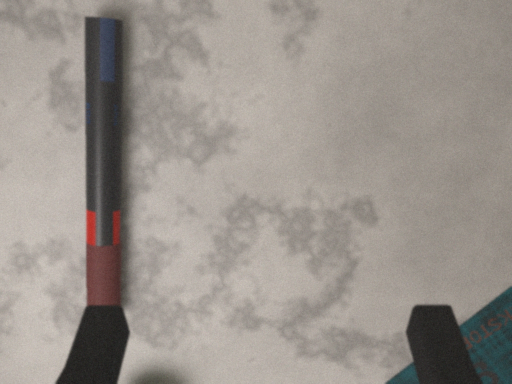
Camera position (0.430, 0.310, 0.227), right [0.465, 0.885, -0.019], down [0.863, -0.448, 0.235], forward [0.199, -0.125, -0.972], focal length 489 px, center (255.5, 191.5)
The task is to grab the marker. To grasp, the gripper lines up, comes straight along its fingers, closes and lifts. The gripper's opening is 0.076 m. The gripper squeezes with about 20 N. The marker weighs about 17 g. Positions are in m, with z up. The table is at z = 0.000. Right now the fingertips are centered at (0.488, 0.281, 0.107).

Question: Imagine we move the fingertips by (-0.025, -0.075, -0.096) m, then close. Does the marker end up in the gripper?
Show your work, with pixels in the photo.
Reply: Open fingertips: (21, 241) and (181, 240)
Their height above the table: 0.010 m
Way in: clear.
The fingers overlap it by 0.009 m from their tips.
Width at the pads: 0.015 m
Once gripped, the pads press on it about 10° from head-on.
Weight: about 17 g
Center of mass: (103, 179)
The pads can hold that.
Answer: Yes.
